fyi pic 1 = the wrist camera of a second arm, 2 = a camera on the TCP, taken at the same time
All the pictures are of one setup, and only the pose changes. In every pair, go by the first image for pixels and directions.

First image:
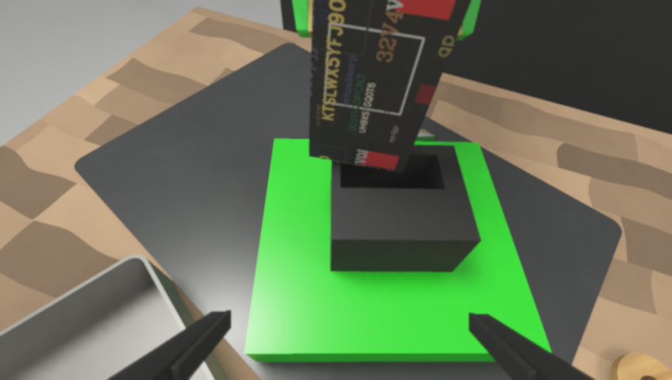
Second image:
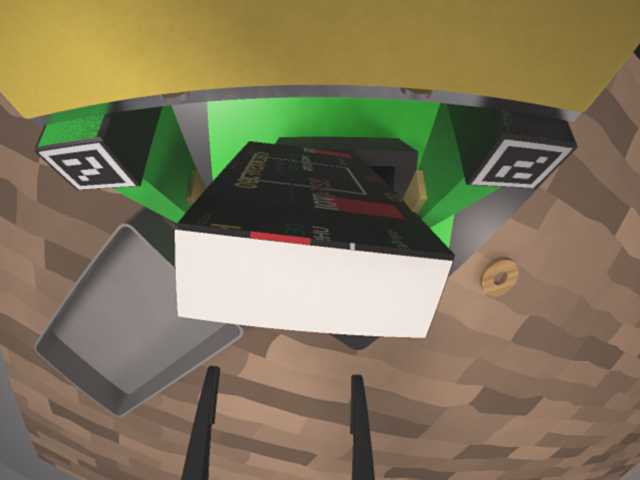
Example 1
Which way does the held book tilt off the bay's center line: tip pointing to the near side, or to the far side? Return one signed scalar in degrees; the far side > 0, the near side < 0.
-2
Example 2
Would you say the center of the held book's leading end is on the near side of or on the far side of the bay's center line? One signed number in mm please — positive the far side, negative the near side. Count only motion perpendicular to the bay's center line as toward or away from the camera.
8
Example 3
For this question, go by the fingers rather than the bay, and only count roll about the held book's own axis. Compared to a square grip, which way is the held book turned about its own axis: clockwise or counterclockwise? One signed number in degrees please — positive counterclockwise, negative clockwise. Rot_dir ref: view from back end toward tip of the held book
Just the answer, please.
-9
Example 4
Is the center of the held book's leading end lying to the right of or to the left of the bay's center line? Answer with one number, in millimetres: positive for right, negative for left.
-23
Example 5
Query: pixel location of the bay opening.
(390, 170)
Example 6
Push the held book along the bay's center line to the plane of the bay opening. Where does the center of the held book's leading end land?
(357, 154)
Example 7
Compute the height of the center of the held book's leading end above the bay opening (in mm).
2 mm

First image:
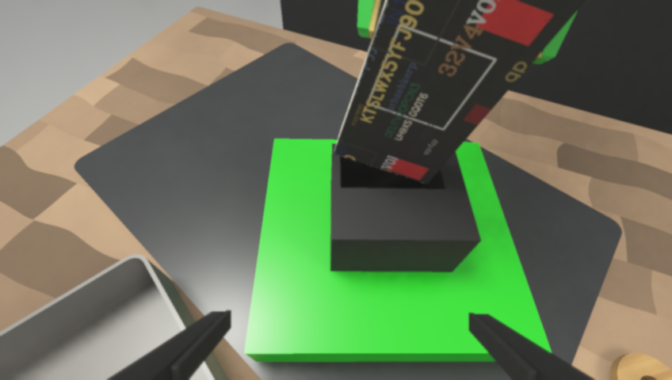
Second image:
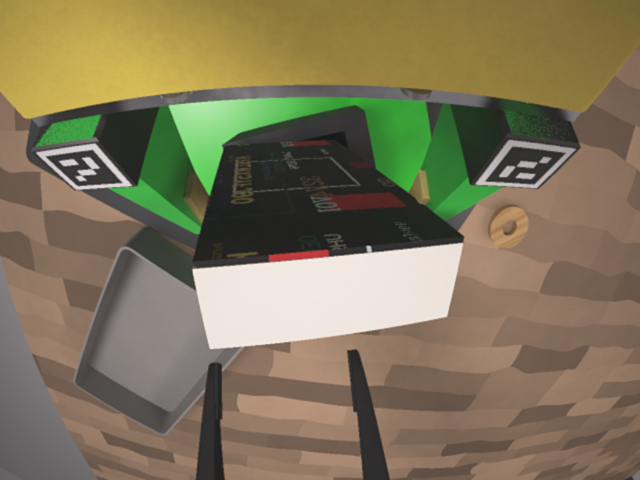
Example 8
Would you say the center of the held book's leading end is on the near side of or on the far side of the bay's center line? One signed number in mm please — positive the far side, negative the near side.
4
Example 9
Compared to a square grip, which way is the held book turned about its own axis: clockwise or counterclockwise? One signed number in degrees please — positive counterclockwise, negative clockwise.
0
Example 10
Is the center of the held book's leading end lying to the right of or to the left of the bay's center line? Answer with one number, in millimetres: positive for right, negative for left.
-7
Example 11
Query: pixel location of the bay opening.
(390, 170)
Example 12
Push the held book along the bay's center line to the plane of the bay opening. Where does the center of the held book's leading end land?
(381, 163)
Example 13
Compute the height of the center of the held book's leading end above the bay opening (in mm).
7 mm

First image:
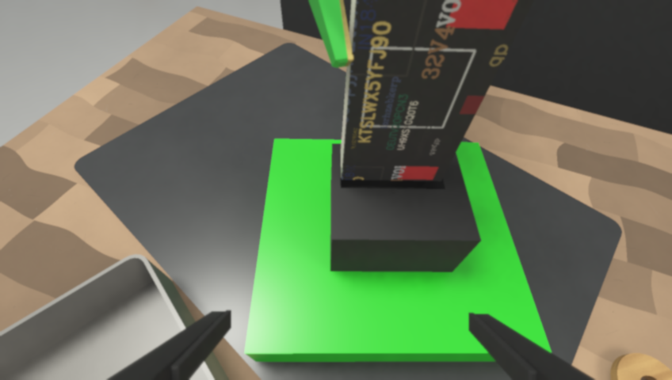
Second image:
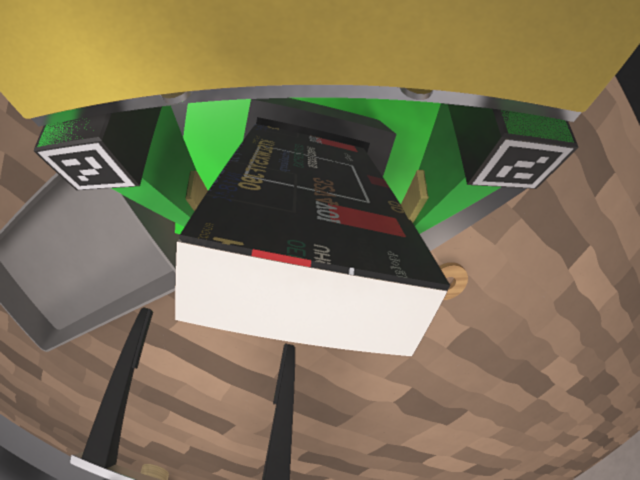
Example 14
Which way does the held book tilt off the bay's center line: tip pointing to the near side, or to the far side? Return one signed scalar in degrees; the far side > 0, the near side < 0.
0
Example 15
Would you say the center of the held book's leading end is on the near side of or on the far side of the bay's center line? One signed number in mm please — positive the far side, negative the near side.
-1
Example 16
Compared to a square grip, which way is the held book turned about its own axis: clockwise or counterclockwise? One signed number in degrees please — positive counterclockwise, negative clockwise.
-14
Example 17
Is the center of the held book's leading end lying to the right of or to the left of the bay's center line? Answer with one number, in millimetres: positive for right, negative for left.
-2
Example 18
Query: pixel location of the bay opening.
(390, 170)
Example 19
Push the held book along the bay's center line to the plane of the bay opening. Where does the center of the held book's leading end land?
(387, 171)
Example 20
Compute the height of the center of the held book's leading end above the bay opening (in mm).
5 mm

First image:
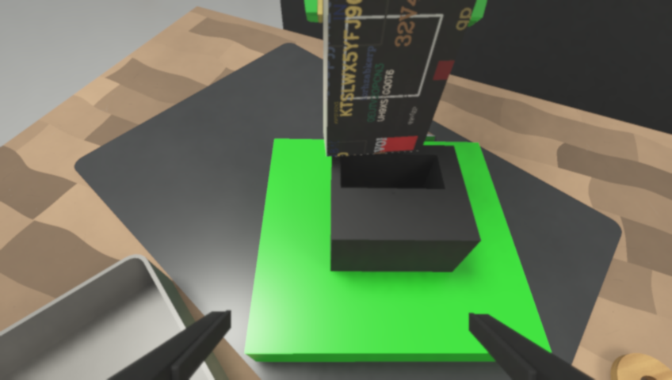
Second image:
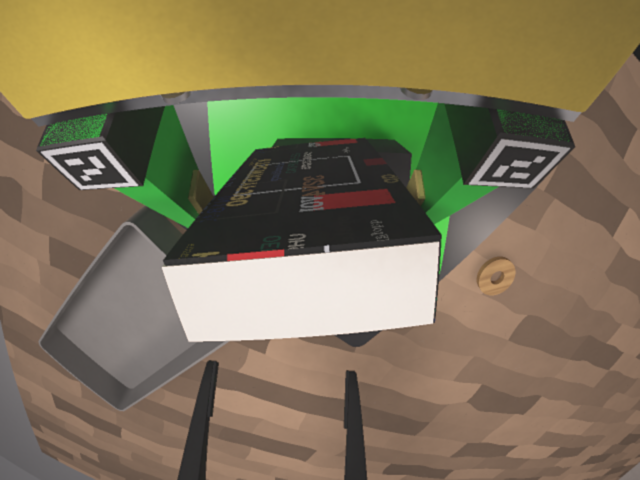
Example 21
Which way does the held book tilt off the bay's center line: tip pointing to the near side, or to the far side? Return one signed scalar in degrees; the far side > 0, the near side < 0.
0
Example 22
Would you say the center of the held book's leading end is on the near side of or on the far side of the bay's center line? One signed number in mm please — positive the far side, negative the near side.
14
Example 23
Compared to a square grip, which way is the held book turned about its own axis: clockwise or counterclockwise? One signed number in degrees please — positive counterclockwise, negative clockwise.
6
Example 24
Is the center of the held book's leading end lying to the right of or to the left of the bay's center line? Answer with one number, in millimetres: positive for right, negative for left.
-16
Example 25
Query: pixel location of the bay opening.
(390, 170)
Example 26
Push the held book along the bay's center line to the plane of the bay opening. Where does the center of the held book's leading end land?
(369, 149)
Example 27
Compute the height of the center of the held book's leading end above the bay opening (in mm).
7 mm
